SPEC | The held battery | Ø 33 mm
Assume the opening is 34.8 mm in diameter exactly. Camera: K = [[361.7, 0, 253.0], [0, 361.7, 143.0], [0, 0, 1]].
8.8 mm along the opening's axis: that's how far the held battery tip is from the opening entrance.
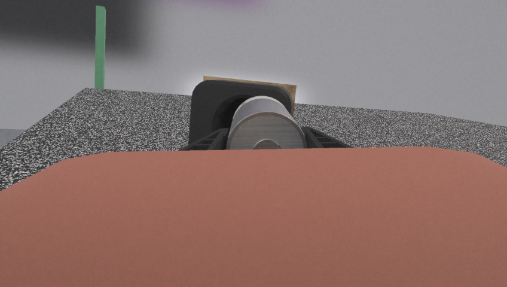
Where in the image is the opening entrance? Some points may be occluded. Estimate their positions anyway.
(243, 127)
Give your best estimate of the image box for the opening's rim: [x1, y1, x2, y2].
[215, 98, 272, 156]
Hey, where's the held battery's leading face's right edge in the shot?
(290, 124)
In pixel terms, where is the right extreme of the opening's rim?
(272, 128)
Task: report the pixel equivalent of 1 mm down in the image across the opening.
1.7
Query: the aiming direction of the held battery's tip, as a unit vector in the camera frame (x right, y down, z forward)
[-0.01, -0.23, 0.97]
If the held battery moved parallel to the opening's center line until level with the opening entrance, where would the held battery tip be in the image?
(262, 123)
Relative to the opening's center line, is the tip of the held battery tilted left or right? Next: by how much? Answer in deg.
8° left
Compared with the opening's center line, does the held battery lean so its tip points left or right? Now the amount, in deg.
8° left
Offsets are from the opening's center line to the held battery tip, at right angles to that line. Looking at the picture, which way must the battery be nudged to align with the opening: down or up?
Down
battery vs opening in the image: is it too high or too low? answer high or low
high
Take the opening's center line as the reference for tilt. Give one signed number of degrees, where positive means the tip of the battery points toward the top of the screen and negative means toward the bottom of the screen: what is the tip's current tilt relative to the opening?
3
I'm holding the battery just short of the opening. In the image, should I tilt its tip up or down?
Down
